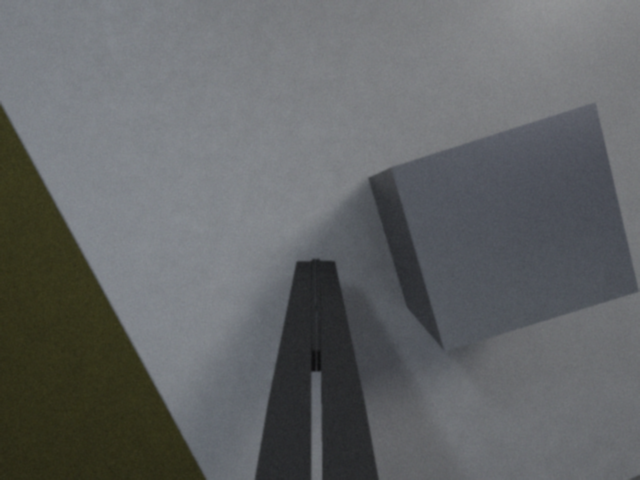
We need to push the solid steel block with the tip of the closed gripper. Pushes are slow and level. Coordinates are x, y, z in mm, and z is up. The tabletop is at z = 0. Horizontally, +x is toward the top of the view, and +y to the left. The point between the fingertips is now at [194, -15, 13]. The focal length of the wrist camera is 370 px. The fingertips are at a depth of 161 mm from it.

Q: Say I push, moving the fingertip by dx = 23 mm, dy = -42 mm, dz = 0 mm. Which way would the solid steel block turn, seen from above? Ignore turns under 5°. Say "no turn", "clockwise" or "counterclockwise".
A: clockwise

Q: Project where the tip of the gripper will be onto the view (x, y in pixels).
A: [413, 216]

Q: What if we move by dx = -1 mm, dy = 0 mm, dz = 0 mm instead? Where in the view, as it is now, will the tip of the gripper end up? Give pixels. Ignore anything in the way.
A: [315, 273]
